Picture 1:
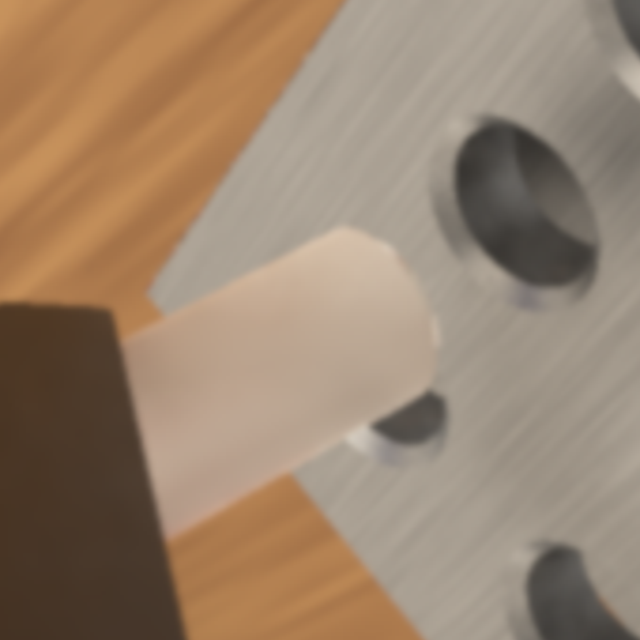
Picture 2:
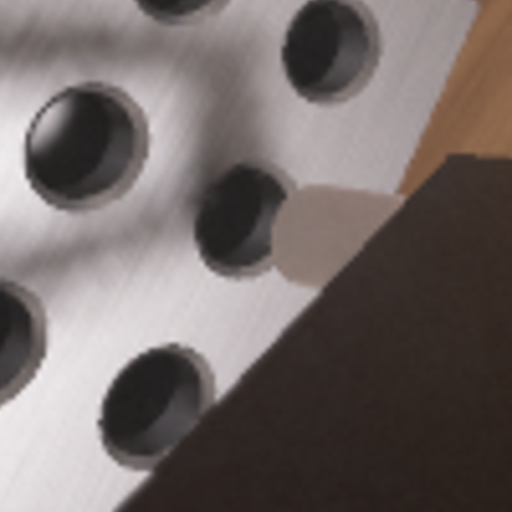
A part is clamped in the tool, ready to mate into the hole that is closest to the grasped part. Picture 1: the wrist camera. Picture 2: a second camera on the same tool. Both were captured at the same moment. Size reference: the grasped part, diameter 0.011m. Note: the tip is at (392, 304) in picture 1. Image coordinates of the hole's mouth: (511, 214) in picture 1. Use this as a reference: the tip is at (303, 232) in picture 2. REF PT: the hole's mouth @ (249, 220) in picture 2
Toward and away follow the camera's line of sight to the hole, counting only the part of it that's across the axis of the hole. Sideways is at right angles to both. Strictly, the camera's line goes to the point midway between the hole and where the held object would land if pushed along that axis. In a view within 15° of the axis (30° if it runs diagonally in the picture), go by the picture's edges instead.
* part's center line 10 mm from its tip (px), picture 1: (263, 374)
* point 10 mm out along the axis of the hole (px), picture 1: (411, 282)
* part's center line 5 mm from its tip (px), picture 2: (333, 238)
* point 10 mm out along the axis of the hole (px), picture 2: (294, 237)
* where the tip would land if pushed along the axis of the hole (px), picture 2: (251, 212)
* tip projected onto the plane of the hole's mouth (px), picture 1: (509, 224)

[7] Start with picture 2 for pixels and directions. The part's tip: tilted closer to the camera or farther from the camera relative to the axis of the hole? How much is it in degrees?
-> 6.6 deg closer

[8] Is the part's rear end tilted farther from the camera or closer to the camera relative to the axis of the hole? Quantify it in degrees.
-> 6.6 deg farther

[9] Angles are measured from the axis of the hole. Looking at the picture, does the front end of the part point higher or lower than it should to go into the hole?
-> lower

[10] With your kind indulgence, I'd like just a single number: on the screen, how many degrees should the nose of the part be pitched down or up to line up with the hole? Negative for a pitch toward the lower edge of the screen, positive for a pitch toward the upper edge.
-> +6.9°
